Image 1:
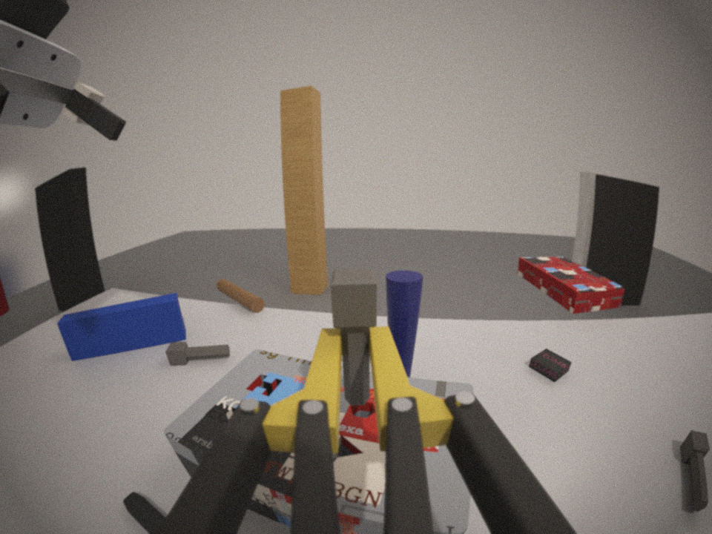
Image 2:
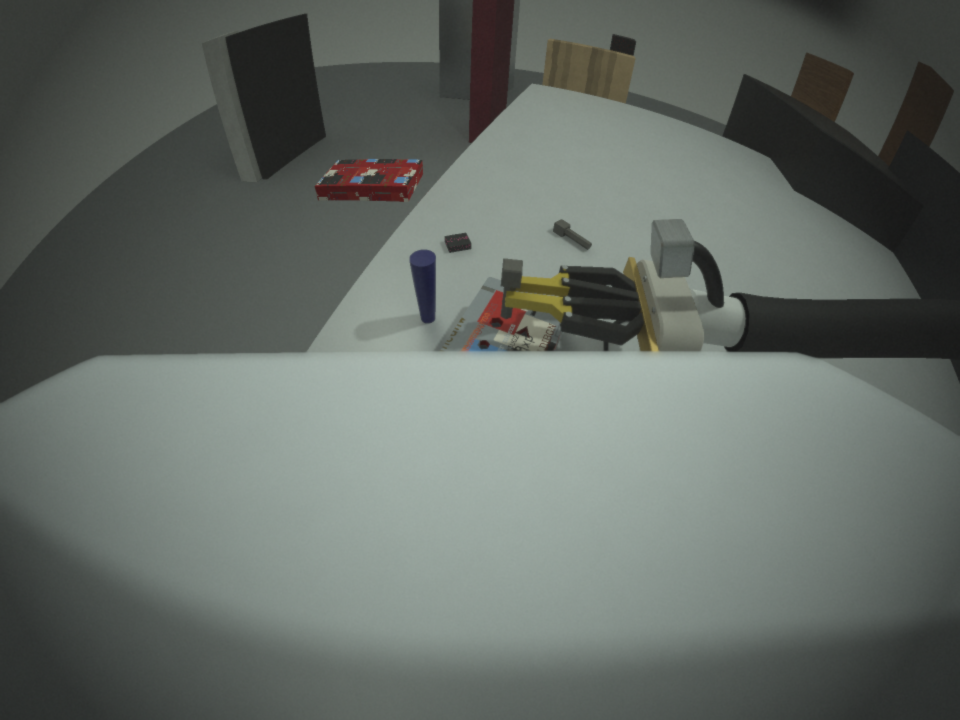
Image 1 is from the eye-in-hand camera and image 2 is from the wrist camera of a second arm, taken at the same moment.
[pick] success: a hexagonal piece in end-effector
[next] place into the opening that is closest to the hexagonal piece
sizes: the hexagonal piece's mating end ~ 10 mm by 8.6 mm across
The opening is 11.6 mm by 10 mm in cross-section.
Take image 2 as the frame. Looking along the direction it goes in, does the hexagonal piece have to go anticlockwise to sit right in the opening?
No

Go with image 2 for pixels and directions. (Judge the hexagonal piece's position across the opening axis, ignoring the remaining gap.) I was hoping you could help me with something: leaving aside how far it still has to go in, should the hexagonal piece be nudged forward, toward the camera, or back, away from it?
back

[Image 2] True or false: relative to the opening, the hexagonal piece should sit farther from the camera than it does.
True

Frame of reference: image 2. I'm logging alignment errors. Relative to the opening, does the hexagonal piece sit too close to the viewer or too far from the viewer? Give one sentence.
It sits too close to the viewer.

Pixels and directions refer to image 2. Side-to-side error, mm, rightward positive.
7.0 mm

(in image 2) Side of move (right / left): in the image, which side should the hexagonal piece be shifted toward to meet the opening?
Left

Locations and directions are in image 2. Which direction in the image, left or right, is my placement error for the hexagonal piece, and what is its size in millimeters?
Right, 7.0 mm
